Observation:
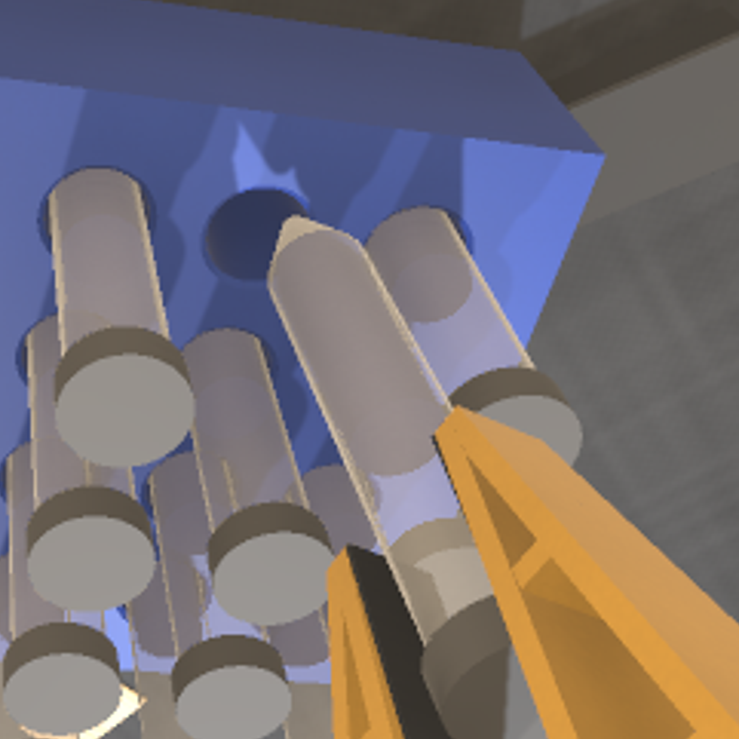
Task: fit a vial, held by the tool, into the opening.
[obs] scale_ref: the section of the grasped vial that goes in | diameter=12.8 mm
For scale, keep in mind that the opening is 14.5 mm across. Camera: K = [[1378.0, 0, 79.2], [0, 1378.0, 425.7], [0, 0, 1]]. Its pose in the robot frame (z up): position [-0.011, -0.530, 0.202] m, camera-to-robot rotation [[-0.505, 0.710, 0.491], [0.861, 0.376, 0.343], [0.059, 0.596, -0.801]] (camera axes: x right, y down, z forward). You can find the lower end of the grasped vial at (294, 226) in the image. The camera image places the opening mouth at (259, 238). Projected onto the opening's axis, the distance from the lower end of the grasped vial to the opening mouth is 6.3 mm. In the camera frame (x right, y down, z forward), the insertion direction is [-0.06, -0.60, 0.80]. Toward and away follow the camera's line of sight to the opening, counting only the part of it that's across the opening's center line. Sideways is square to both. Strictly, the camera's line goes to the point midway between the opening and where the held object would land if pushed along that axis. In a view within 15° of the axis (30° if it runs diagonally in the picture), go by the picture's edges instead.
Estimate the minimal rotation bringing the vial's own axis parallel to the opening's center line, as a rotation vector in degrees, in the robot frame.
[5, 0, 0]
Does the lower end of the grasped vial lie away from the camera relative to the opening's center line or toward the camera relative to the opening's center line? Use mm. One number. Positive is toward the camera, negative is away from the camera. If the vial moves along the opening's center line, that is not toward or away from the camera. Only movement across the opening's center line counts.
3.6
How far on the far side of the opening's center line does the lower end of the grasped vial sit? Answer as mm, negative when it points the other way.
-3.6
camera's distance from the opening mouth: 19.3 cm
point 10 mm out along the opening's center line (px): (271, 275)
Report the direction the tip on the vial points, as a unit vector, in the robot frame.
[0.00, -0.09, -1.00]
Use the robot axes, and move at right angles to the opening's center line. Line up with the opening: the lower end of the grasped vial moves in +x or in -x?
+x
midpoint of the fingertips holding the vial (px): (431, 507)
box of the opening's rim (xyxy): [207, 190, 311, 284]
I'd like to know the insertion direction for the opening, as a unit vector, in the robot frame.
[0.00, 0.00, -1.00]
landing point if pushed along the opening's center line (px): (285, 204)
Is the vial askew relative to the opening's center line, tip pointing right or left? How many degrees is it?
left, 3°
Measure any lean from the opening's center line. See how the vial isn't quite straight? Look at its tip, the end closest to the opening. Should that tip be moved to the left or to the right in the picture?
Right
